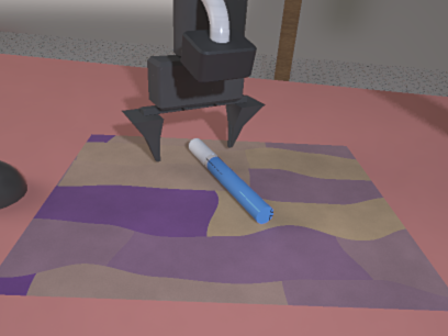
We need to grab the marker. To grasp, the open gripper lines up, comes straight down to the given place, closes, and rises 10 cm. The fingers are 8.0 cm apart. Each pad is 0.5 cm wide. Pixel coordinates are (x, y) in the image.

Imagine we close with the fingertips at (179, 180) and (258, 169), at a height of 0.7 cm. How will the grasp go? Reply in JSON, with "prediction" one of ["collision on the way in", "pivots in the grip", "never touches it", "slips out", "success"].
{"prediction": "success"}
